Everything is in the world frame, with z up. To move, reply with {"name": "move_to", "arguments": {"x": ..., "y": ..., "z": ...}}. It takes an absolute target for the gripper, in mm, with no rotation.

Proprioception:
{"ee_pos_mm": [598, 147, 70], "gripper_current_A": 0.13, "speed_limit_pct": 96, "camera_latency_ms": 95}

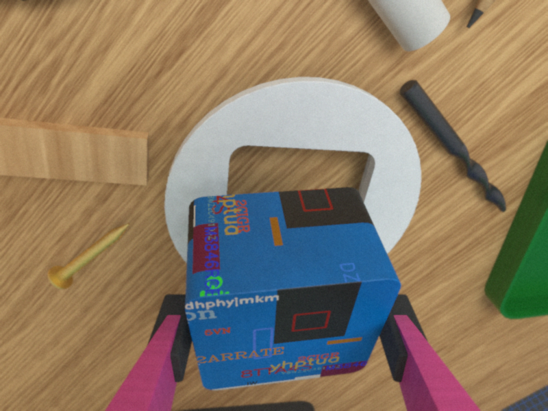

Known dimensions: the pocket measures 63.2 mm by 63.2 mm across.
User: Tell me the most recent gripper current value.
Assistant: 0.13 A
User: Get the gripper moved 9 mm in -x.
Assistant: {"name": "move_to", "arguments": {"x": 589, "y": 147, "z": 70}}
